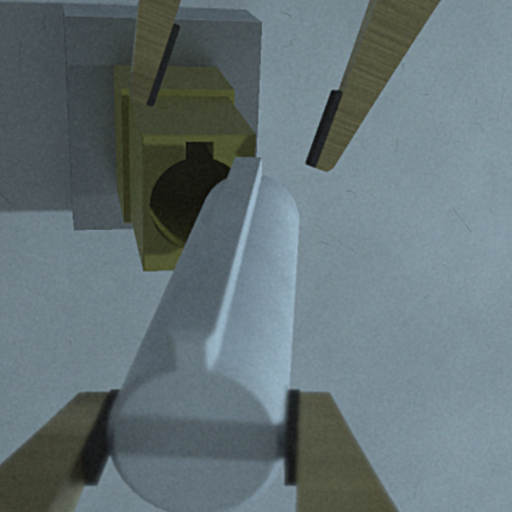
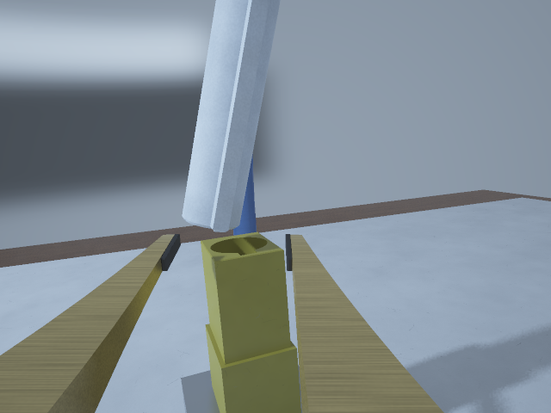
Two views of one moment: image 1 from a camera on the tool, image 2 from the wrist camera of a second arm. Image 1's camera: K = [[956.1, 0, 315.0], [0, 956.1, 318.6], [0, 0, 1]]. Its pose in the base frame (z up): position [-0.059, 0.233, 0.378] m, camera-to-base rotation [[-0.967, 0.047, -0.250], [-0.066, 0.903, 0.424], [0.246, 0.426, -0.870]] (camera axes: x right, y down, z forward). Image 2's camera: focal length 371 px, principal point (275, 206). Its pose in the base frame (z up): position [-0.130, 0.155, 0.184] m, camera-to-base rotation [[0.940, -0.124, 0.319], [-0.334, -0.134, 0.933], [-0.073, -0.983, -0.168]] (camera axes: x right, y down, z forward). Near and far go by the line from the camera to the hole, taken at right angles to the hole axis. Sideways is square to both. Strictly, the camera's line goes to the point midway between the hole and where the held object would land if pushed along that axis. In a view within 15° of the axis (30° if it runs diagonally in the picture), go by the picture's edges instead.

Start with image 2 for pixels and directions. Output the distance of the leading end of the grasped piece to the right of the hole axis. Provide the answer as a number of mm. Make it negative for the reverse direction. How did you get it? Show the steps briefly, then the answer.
Leading end at (210, 222), hole at (239, 244)
Gap along the axis ≈ 11.8 mm
Pushed straight in, it lands at (213, 248)
Its miss has a component of 25.8 px to the left
Scale that way ≈ 2.27 px/mm
Offset = 25.8 / 2.27 = 11.4 mm
Answer: -11.4

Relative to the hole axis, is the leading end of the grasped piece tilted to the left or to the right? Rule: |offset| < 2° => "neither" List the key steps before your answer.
Leading end at (210, 222)
50 mm back along its center line: (230, 106)
If it were straight, that would be at (198, 104)
The difference has a component of 31.8 px to the right
At about 2.44 px/mm, that's 31.8 / 2.44 = 13.0 mm
Its rear end leans asin(13.0 / 50) = 15° that way, so its leading end points to the left
Answer: left

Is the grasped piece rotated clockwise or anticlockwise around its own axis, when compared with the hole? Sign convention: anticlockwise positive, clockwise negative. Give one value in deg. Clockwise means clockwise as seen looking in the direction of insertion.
3

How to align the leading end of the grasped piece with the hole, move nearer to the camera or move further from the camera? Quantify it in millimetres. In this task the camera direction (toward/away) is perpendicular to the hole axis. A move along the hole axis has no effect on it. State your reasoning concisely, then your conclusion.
Image 2: leading end at (210, 222), hole at (239, 244)
Image 1: leading end at (250, 220), hole at (199, 204)
Let g be the gap along the axis, d the offset away from image 2's camera, and s the offset to the right in image 2
s ≈ -11.3 mm
In image 2 it looks 10.8 mm out along the axis: 0.97 g + 0.26 d + 0.01 s = 10.8
In image 1 it looks 8.6 mm out along the axis: 0.35 g + 0.78 d - 0.52 s = 8.6
Solving: g = 11.7 mm, d = -1.8 mm
Answer: 1.8 mm further
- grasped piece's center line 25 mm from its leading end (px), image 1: (243, 248)
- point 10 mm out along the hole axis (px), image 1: (204, 217)
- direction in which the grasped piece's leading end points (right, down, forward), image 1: [0.00, -0.36, 0.93]
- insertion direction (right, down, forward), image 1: [-0.25, -0.43, 0.87]
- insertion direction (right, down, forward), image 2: [0.07, 0.98, 0.17]
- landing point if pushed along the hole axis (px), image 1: (242, 205)

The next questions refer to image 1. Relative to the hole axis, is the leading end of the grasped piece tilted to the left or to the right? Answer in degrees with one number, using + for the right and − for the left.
11

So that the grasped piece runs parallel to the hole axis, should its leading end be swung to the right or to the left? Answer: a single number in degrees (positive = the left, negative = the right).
11
